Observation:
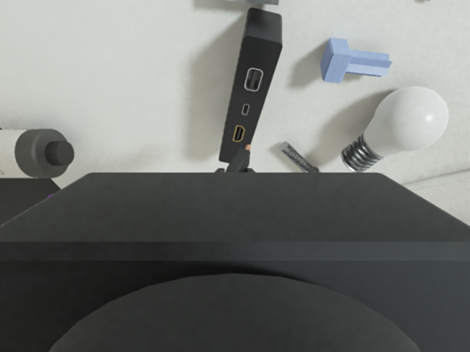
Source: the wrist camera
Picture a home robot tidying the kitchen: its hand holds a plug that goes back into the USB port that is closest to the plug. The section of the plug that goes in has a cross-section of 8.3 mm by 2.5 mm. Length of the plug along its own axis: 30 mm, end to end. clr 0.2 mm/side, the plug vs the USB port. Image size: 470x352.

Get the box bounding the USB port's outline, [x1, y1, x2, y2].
[242, 104, 248, 114]
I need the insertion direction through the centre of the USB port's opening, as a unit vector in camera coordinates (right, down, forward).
[0.10, -0.78, 0.61]
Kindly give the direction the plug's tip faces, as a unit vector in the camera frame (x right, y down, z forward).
[0.39, -0.67, 0.63]
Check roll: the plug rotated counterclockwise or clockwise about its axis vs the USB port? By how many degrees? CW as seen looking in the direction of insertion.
10° counterclockwise
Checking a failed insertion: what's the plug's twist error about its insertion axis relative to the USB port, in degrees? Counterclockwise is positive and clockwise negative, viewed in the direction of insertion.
10°
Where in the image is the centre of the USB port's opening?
[245, 109]
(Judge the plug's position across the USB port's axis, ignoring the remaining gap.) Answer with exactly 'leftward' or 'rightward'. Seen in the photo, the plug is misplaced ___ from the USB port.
rightward
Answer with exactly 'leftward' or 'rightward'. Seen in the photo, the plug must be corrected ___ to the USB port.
leftward
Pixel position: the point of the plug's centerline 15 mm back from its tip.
[239, 165]
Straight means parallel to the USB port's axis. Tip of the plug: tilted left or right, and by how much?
Right by 18°
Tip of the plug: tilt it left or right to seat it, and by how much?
Left by 18°
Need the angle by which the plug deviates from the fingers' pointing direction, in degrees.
37
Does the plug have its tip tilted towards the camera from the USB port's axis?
No
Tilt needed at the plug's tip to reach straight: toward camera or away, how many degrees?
Toward, 4°
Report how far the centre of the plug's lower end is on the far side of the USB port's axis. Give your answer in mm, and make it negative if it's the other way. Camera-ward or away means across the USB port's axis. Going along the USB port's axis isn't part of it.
3.7
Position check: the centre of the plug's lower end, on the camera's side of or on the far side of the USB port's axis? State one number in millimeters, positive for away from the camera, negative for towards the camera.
3.7
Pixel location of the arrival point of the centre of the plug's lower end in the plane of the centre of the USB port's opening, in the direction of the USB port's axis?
[251, 114]
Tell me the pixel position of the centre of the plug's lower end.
[248, 149]
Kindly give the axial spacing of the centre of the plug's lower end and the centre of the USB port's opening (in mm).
33.0
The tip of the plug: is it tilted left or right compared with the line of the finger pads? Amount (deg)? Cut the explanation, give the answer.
23° right
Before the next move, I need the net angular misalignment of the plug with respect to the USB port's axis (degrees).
18
